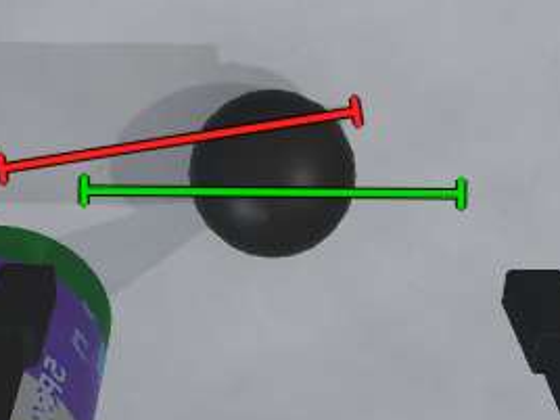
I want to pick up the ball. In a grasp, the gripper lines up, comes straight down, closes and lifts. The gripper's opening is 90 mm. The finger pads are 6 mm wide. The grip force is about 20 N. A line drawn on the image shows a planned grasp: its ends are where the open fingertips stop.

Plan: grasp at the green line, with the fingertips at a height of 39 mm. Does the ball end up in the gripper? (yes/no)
no
